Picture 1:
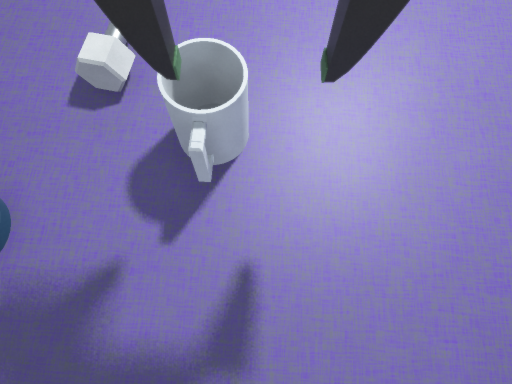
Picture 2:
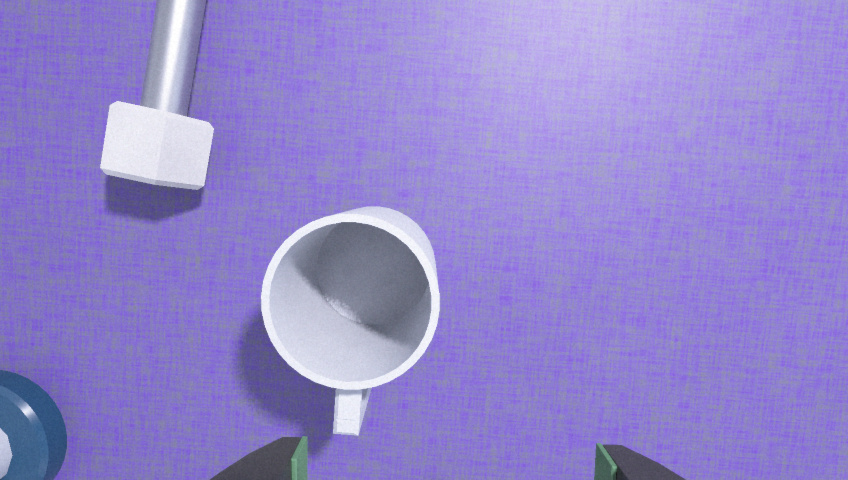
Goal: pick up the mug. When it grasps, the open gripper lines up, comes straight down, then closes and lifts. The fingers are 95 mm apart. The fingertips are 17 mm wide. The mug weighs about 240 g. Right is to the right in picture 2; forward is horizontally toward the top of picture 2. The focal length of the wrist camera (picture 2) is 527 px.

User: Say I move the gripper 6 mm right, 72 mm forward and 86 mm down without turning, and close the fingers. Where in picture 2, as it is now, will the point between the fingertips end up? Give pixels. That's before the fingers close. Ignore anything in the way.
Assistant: (457, 228)

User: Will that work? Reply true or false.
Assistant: false
